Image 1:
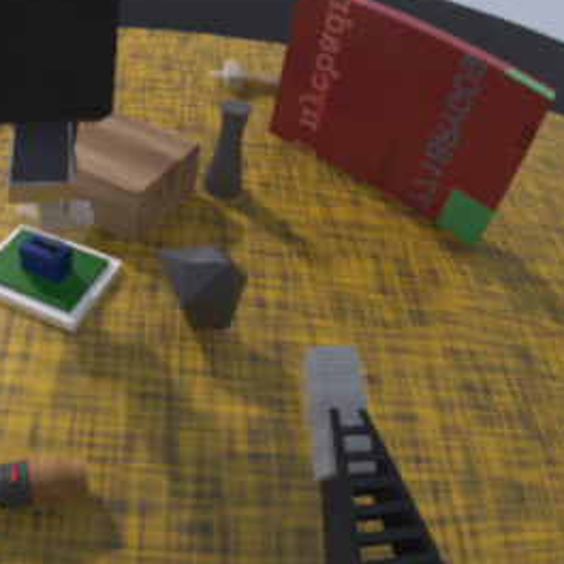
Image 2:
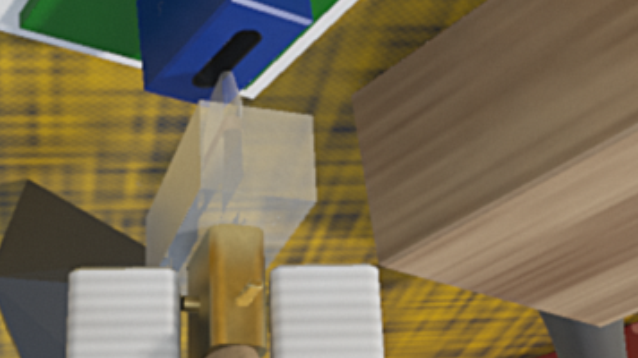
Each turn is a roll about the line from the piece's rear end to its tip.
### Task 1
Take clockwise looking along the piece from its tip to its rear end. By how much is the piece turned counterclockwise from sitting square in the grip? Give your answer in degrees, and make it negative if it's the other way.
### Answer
15
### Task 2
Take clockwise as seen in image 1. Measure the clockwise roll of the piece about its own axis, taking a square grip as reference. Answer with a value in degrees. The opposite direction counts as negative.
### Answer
15
